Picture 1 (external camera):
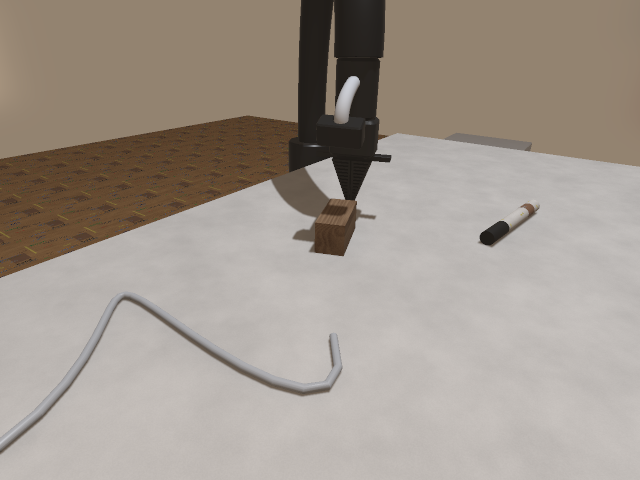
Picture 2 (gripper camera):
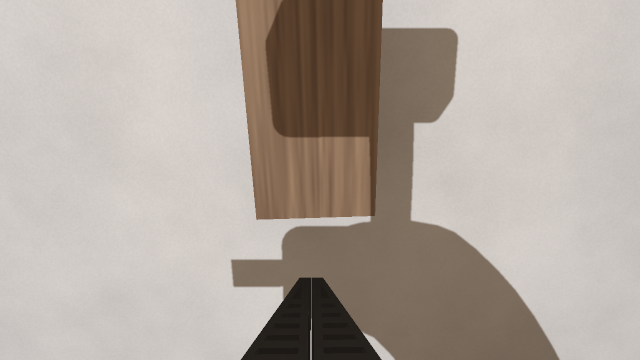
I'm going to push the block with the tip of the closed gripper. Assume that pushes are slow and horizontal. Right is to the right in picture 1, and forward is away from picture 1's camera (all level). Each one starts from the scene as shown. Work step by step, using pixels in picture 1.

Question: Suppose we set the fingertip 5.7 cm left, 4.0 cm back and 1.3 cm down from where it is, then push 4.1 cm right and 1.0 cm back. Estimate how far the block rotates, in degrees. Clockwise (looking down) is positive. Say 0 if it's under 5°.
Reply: Center of mass: (336, 225)
Path: (302, 223) to (339, 227)
Looking along the push, its line passes 2.0 cm left of the center of mass.
Pushing on the left turns it clockwise.
Answer: 37

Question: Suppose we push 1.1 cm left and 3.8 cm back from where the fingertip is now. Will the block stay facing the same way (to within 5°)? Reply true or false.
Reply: Center of mass: (336, 225)
Path: (350, 201) to (343, 213)
The line of the push goes through the center of mass.
That leaves almost no lever to turn it.
Answer: true

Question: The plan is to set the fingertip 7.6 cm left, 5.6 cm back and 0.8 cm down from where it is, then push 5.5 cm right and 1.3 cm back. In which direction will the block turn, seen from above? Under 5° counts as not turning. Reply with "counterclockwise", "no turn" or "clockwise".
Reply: Center of mass: (336, 225)
Path: (284, 224) to (334, 230)
The line of the push goes through the center of mass.
That leaves almost no lever to turn it.
Answer: no turn

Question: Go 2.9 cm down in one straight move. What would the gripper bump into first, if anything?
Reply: Path of the gripper's tip: (350, 201) to (349, 223)
Height above the table: 1.9 cm to -1.1 cm
After 1.9 cm, a finger hits the table at (348, 217).
Answer: The table

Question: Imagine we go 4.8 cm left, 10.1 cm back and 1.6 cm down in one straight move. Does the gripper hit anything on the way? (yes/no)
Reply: Path of the gripper's tip: (350, 201) to (309, 250)
Height above the table: 1.9 cm to 0.2 cm
After 2.8 cm, a finger hits the block at (349, 200).
Answer: yes

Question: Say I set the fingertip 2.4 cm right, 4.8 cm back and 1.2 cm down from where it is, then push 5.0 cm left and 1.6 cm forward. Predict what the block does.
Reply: Center of mass: (336, 225)
Path: (374, 226) to (330, 220)
Looking along the push, its line passes 3.4 cm right of the center of mass.
Pushing on the right turns it counterclockwise.
Answer: It slides, and turns counterclockwise by about 50° (seen from above).

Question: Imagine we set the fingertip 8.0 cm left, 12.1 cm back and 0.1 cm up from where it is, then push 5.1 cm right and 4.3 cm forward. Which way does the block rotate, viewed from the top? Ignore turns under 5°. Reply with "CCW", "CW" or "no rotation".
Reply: Center of mass: (336, 225)
Path: (275, 243) to (328, 225)
Looking along the push, its line passes 0.1 cm right of the center of mass.
The fingertip meets that side 54° from head-on, so it slides along it, and the force ends up right of the center of mass.
That turns it counterclockwise.
Answer: CCW

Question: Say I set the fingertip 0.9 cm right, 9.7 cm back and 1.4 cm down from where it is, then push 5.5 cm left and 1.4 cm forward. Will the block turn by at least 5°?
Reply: Center of mass: (336, 225)
Path: (365, 247) to (311, 240)
Looking along the push, its line passes 2.0 cm left of the center of mass.
Pushing on the left turns it clockwise.
Answer: Yes
